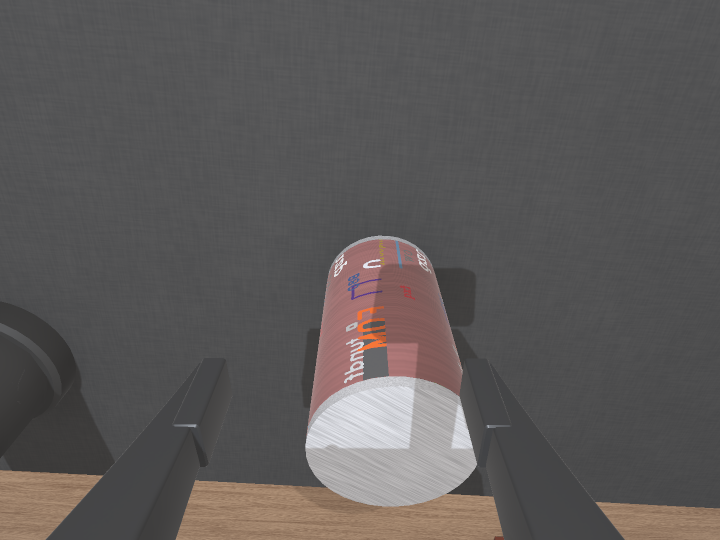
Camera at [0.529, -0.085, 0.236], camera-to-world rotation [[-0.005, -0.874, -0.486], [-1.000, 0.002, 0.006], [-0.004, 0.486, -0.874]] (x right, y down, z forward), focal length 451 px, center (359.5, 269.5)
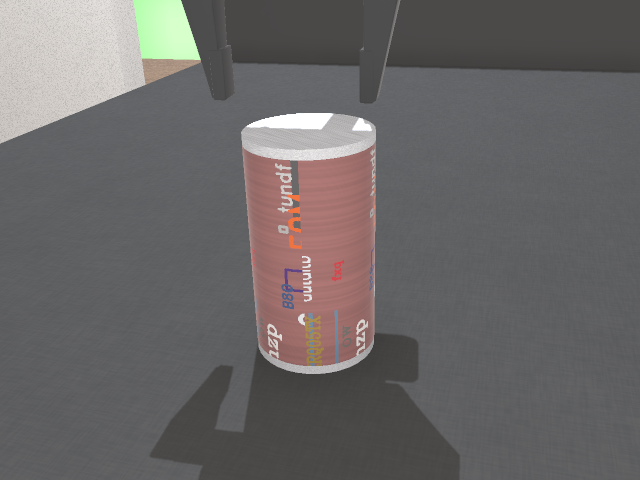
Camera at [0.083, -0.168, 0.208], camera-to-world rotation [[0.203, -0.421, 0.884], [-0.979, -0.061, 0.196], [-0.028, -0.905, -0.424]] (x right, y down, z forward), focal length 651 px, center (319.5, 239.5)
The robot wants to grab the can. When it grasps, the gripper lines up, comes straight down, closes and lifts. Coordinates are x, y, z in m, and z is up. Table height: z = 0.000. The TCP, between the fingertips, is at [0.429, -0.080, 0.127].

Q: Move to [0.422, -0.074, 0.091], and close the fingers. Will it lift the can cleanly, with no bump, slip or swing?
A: No

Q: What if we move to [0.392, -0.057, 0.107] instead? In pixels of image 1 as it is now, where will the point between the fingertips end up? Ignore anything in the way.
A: [292, 411]

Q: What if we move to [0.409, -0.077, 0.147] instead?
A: [337, 472]

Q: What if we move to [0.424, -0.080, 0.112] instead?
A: [347, 356]

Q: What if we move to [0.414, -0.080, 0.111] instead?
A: [347, 378]

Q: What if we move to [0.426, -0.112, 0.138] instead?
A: [452, 408]

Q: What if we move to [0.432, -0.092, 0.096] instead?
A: [380, 314]

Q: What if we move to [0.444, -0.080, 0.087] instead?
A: [348, 272]

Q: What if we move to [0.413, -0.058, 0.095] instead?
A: [295, 351]
